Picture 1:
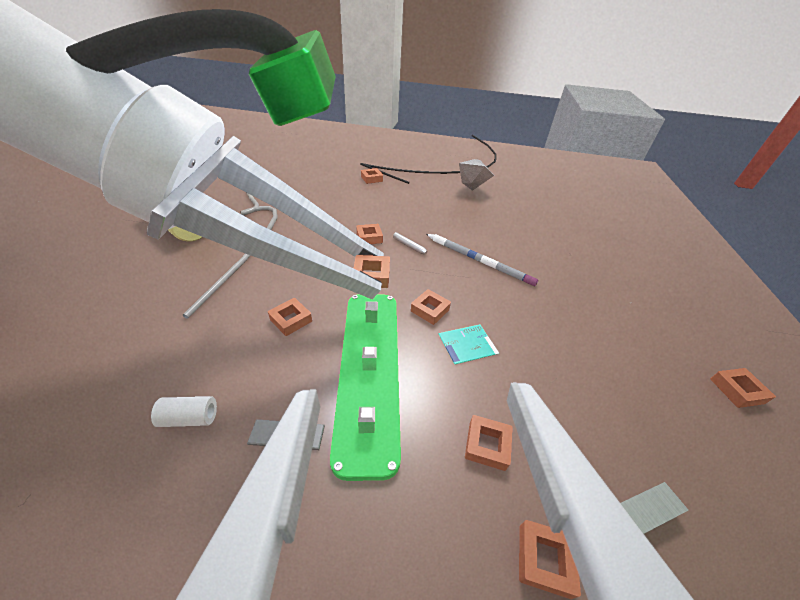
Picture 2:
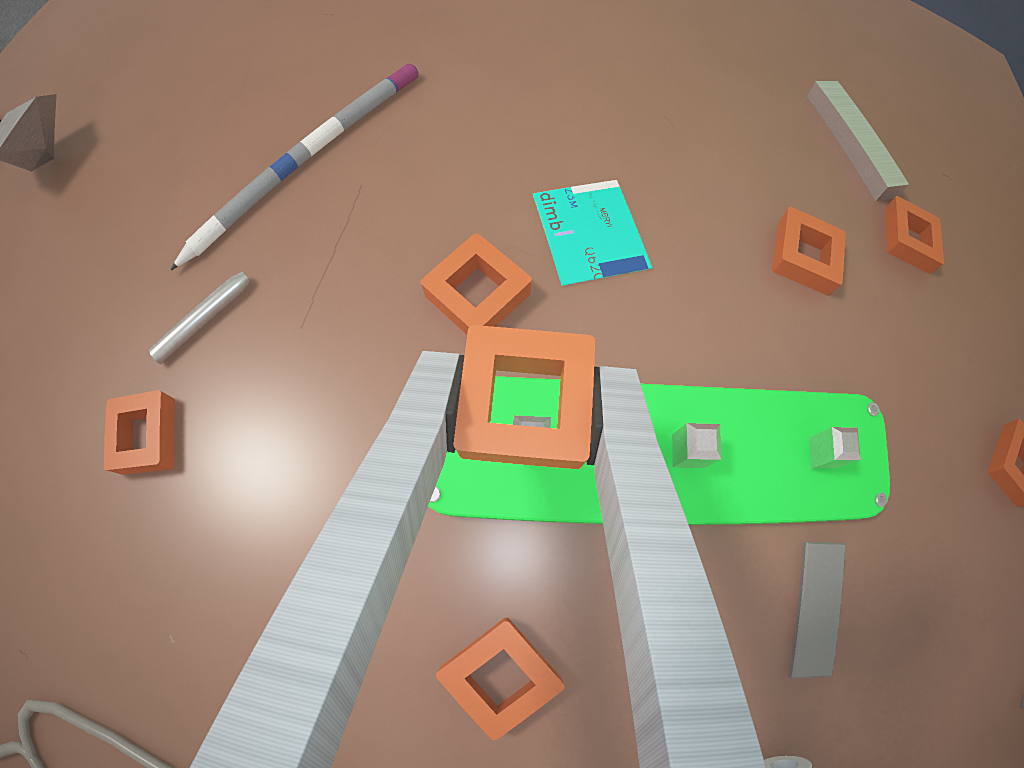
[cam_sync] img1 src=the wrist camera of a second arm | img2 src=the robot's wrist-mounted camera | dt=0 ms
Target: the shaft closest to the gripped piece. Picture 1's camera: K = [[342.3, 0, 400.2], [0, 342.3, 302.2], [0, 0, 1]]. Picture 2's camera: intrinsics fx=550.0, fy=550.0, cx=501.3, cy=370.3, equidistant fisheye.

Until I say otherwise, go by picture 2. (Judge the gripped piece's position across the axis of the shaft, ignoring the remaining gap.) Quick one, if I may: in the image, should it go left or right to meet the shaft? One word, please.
right

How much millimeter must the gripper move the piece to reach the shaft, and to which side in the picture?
2.2 mm to the right

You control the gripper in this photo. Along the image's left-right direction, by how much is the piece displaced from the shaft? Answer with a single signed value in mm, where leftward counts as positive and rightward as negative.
+2.2 mm

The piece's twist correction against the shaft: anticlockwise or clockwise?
The twist correction is anticlockwise.

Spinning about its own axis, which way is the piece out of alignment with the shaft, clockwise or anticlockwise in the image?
It's out clockwise.

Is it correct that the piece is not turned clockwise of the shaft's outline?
No
